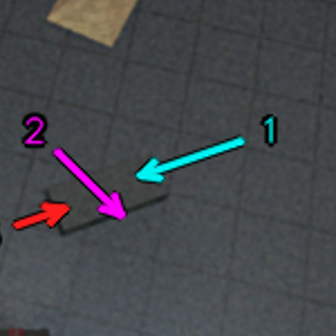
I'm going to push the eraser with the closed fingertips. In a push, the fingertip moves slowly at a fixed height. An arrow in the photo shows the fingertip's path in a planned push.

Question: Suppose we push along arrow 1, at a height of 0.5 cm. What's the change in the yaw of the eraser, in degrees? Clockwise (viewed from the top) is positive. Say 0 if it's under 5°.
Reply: 0
